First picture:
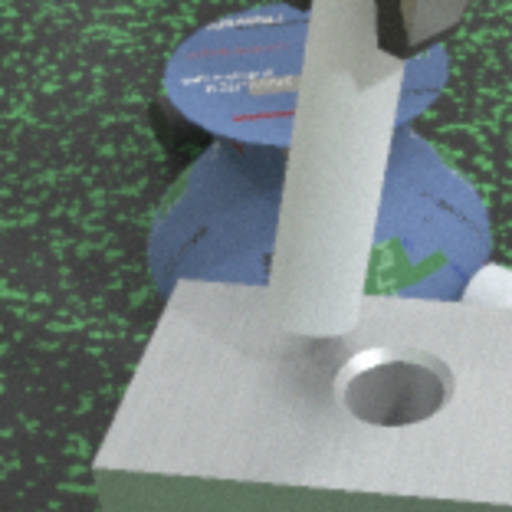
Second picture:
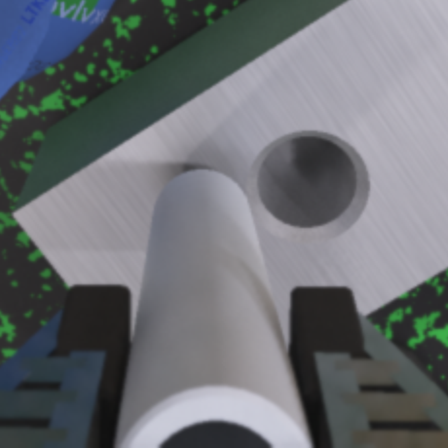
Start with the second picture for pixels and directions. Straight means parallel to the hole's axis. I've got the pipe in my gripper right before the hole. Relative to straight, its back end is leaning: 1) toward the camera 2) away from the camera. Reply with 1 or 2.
1
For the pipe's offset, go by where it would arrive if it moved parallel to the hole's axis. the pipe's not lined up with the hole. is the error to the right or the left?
to the left
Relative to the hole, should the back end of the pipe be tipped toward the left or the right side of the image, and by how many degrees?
Toward the left side, 3 degrees
